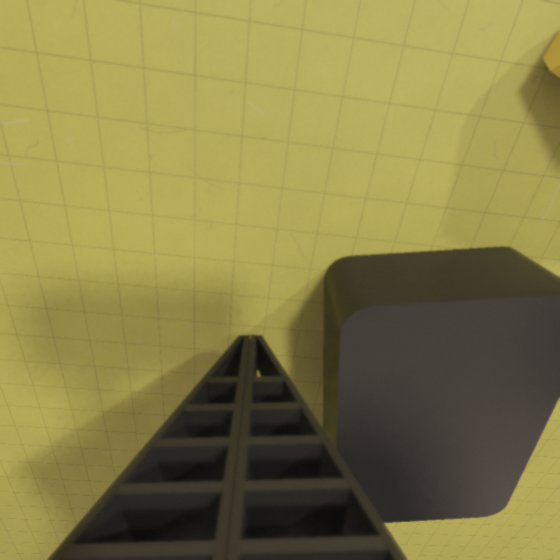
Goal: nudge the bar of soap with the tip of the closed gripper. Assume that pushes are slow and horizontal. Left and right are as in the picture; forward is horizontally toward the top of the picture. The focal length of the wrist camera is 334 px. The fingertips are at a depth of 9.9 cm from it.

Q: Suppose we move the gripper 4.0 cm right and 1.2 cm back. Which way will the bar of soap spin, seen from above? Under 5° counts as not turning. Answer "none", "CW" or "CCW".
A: none
